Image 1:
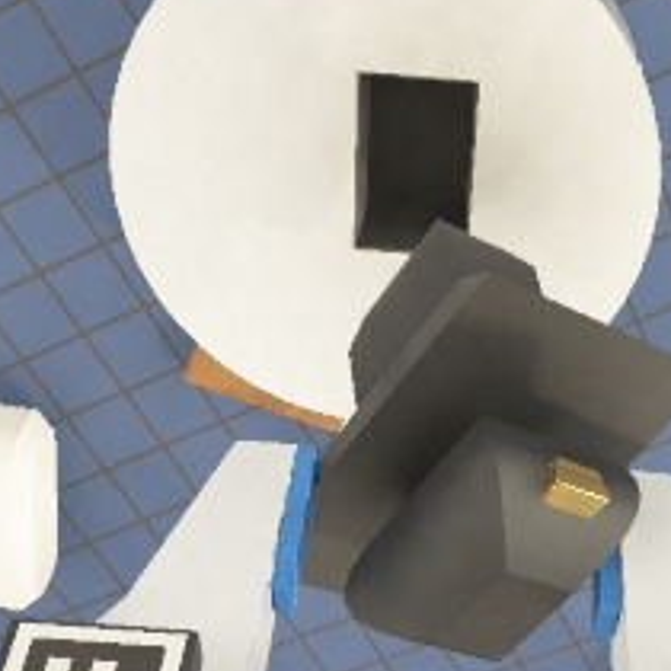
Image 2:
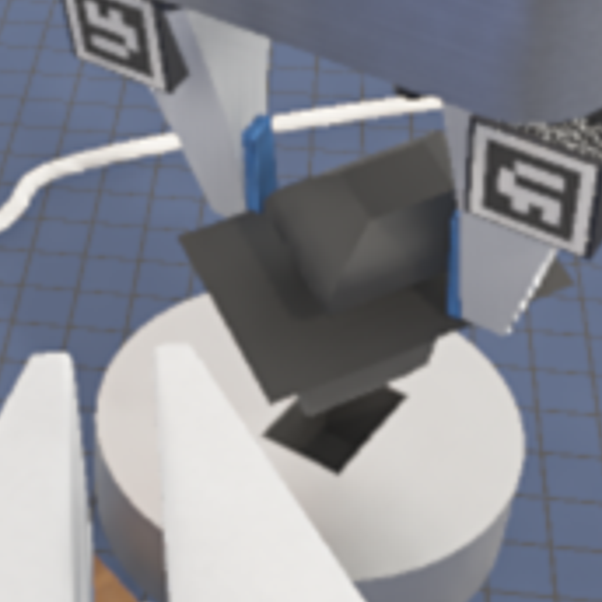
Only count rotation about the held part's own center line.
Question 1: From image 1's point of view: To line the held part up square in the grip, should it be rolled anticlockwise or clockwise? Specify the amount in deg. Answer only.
anticlockwise, 31°
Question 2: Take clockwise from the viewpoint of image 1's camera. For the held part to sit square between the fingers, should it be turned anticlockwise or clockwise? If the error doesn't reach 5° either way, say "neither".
anticlockwise
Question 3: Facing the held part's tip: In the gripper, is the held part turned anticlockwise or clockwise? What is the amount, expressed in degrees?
anticlockwise, 31°
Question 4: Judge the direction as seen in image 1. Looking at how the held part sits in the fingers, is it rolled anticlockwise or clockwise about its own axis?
clockwise
